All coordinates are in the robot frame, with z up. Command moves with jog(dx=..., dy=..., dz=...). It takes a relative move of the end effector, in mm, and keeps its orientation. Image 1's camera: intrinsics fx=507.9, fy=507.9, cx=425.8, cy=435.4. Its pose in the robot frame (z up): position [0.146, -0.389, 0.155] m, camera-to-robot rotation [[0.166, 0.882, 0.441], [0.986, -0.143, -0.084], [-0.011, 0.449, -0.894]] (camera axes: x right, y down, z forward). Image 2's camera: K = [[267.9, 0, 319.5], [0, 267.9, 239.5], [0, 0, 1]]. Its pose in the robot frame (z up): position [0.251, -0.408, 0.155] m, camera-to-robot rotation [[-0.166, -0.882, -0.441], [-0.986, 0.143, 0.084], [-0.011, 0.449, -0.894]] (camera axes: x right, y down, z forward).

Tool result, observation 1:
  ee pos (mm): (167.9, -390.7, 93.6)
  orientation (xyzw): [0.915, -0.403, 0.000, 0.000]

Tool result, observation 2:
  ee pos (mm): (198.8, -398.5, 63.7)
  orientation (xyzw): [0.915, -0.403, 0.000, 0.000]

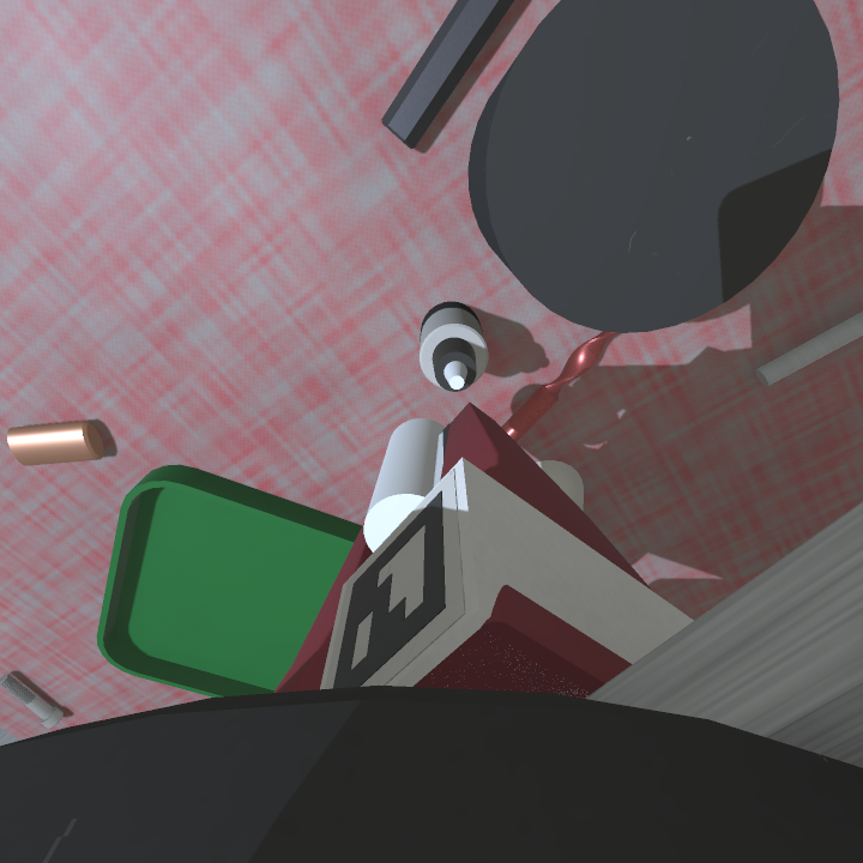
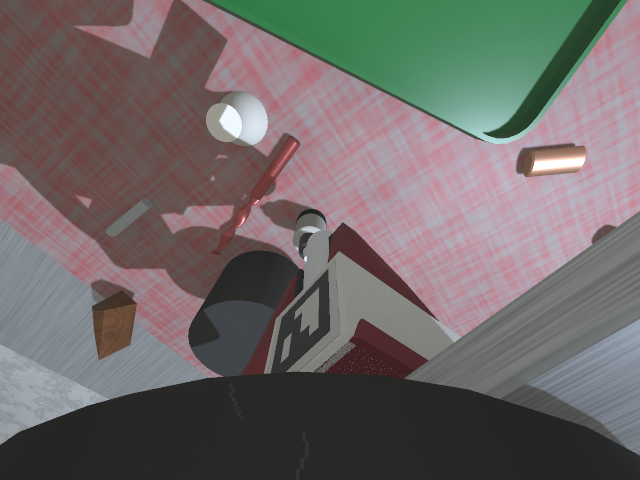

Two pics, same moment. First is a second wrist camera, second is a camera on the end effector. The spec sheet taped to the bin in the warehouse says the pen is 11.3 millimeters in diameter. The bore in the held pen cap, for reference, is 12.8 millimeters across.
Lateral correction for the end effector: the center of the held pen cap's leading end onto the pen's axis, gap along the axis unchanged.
jog(dx=-10.8, dy=9.7, dz=0.0)

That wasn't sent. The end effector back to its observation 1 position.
jog(dx=-30.9, dy=7.8, dz=29.9)
